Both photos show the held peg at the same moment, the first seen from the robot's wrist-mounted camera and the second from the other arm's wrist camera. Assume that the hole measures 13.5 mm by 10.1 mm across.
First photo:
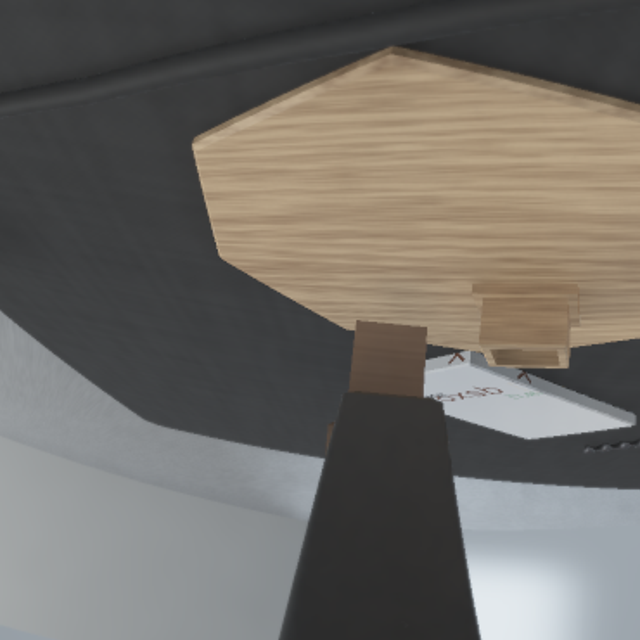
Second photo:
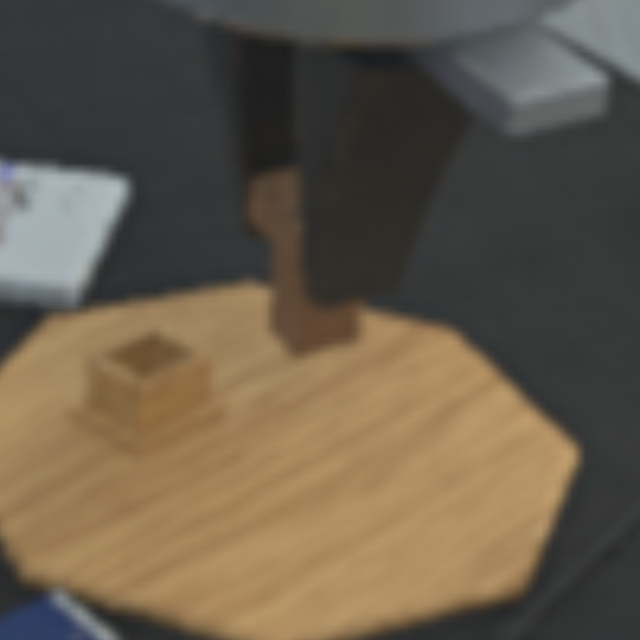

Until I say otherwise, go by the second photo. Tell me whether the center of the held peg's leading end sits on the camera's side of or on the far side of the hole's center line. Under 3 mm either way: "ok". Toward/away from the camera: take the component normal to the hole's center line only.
Far side

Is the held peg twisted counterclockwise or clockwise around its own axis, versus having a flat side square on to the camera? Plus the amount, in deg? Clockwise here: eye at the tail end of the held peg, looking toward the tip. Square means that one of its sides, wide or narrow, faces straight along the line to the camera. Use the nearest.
Can't tell exactly from this view: somewhere between 26 degrees counterclockwise and 65 degrees counterclockwise. I'd look again from closer, or from another side.

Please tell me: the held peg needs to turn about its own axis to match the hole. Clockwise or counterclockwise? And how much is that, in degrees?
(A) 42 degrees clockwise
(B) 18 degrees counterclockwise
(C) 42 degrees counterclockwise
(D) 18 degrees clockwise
B

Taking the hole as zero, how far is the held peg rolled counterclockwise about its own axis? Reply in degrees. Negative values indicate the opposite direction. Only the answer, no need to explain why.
-18

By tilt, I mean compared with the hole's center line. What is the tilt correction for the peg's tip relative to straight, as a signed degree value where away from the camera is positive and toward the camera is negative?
-6°
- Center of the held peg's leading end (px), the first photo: [390, 334]
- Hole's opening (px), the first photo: [525, 357]
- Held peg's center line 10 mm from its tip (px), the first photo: [386, 384]
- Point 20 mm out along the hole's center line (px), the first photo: [519, 453]
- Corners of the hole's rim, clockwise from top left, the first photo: [489, 349], [557, 350], [559, 366], [496, 364]
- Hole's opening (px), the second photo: [149, 354]
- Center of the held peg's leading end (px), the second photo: [313, 336]
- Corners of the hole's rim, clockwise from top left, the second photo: [101, 356], [156, 330], [197, 352], [142, 379]
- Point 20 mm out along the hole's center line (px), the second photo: [153, 252]
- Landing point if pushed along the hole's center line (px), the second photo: [312, 345]
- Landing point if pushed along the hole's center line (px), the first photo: [392, 325]

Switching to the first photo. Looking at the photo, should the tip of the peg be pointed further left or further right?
It should be pointed further right.

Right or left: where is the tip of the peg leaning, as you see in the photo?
left

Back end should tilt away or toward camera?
away

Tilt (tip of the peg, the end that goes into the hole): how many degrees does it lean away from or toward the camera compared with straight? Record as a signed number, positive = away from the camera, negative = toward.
5°
